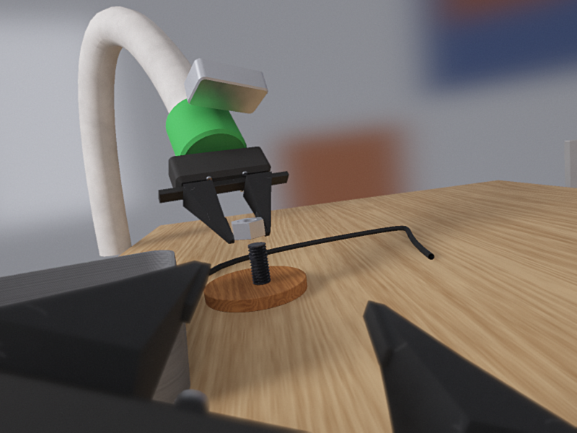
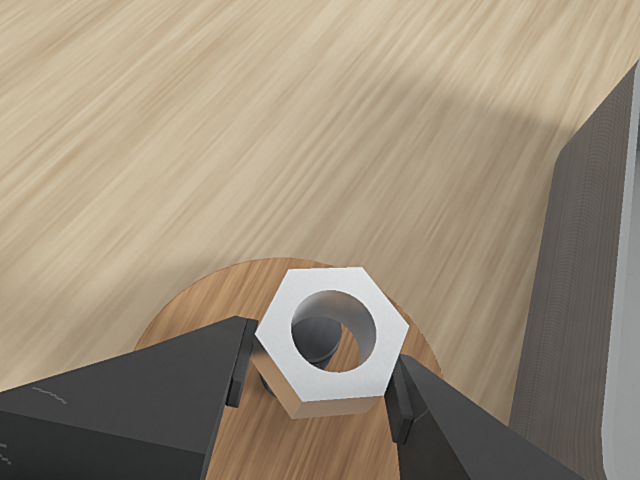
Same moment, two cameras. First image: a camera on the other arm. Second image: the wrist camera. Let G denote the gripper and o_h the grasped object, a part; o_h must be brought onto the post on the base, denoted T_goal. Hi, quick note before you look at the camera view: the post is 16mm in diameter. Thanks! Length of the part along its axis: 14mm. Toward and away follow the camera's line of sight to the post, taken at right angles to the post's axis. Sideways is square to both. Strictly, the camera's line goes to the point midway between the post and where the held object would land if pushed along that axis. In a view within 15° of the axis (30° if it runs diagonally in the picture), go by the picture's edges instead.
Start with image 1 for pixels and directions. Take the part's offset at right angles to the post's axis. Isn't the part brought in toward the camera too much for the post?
No
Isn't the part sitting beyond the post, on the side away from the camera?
Yes
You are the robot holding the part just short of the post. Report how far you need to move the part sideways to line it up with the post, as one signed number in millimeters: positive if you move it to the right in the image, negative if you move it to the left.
+5.3 mm
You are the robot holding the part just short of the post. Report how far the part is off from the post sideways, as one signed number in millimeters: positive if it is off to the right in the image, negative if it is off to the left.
-5.3 mm
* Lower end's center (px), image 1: (249, 236)
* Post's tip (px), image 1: (256, 244)
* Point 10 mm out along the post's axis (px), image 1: (255, 232)
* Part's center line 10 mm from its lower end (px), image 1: (247, 224)
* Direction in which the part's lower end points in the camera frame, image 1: [0.12, 0.98, 0.15]
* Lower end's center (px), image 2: (321, 353)
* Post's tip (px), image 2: (308, 327)
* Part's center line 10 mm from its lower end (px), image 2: (330, 336)
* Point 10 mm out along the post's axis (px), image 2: (316, 310)
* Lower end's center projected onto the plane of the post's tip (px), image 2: (315, 362)
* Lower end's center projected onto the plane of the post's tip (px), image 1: (250, 243)
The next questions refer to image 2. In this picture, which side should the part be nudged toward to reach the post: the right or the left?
It should be nudged toward the left.
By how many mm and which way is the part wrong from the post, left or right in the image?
4.9 mm right
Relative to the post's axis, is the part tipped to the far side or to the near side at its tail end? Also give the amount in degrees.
0 deg
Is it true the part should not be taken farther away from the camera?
No
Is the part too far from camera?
No
